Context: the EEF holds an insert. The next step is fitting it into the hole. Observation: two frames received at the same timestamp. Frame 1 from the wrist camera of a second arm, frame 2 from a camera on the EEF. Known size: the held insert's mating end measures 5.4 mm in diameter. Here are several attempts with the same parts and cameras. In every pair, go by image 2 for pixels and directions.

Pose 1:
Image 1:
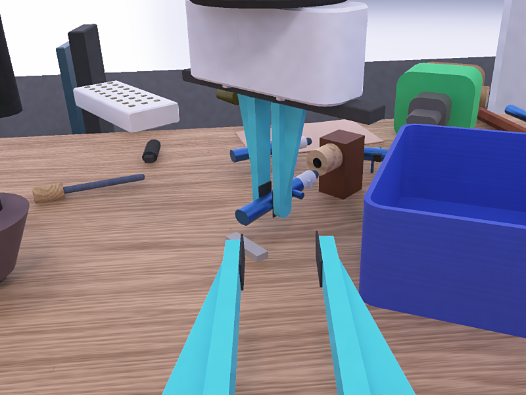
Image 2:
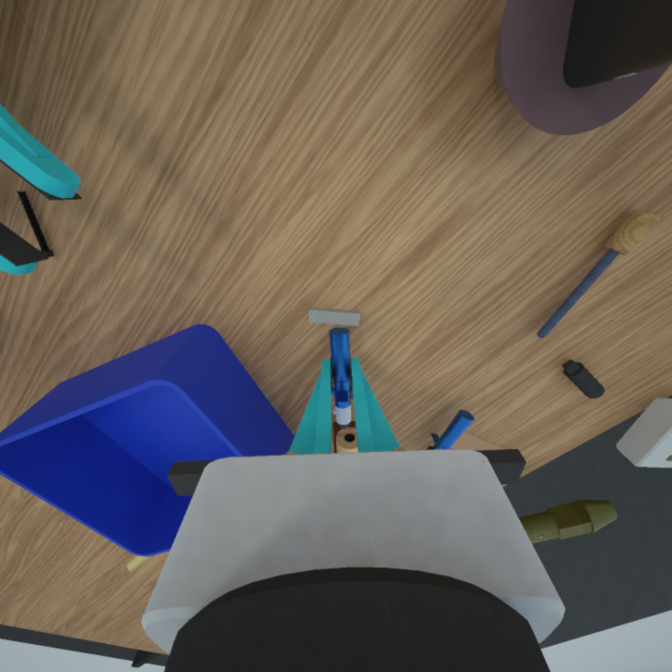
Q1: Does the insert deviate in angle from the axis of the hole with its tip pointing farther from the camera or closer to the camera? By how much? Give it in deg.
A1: closer, 3°
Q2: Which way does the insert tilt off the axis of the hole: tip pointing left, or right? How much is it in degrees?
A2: 0°
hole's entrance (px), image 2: (349, 437)

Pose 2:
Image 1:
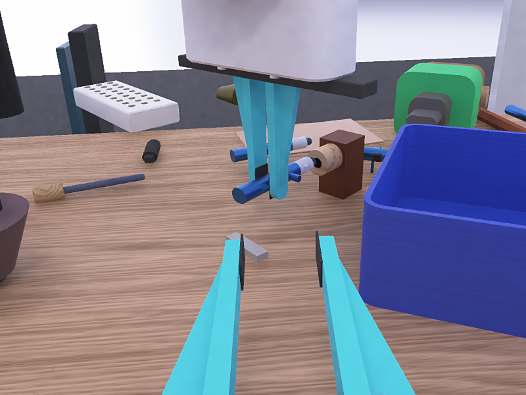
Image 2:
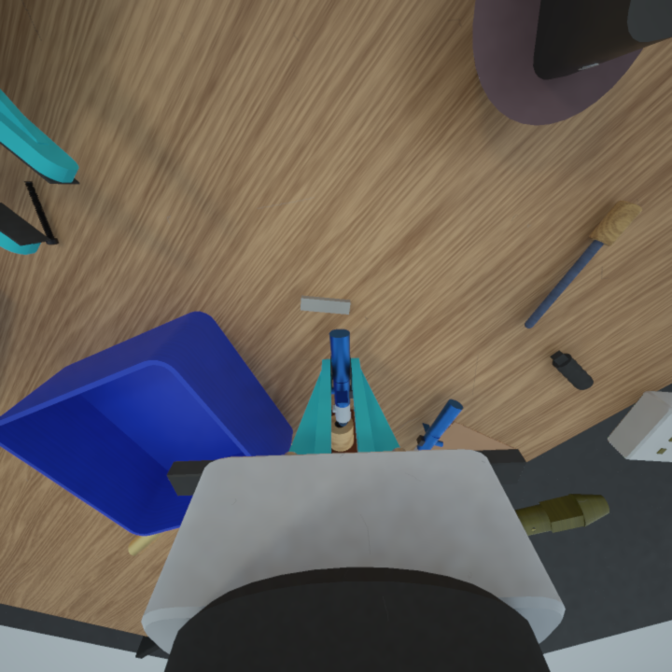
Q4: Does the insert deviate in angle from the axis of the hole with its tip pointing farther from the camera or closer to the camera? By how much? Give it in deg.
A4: 0°
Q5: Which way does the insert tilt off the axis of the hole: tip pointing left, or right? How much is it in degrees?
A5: 0°
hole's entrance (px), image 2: (339, 423)

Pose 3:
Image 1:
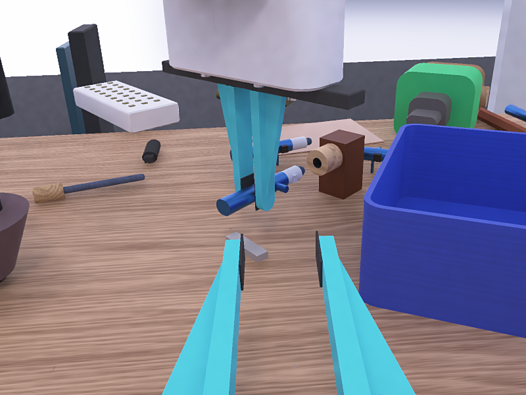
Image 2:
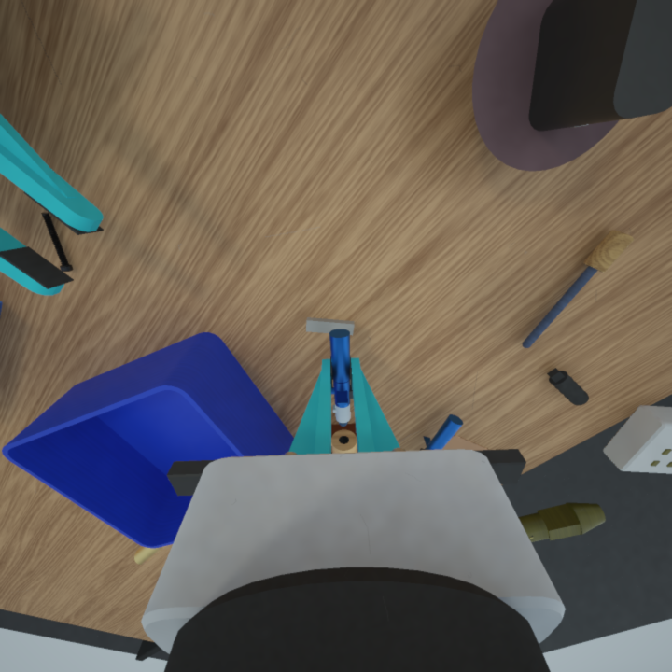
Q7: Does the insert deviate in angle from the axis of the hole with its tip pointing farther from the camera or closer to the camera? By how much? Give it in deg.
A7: 0°
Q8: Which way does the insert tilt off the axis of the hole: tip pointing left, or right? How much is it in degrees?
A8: 0°
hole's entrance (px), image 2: (344, 439)

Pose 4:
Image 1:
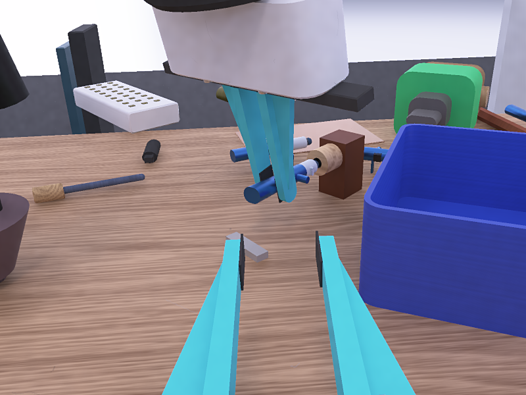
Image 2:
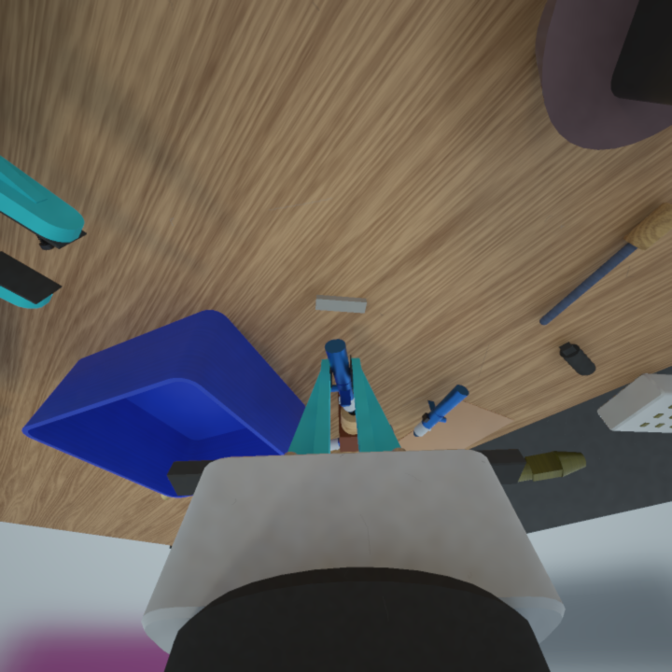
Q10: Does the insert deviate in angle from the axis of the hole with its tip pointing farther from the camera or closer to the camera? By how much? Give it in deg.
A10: farther, 5°
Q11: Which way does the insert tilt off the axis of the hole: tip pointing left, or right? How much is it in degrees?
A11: right, 7°
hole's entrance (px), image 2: (353, 411)

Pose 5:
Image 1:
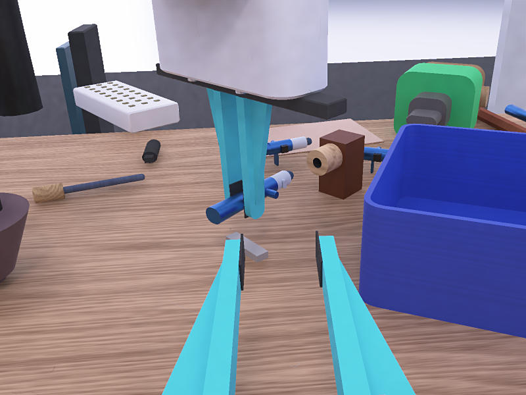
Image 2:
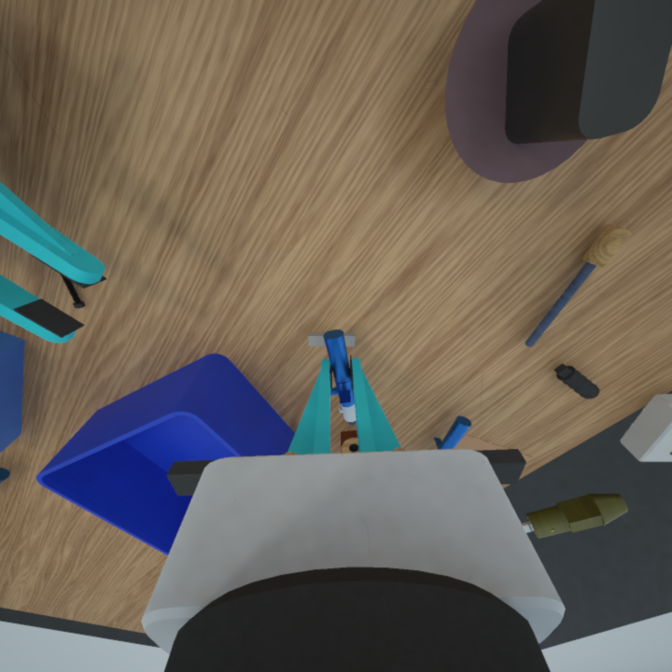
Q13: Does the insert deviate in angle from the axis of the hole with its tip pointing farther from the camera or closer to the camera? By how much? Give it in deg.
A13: 0°
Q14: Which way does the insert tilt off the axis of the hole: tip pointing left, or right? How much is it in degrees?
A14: right, 3°
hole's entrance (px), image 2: (353, 447)
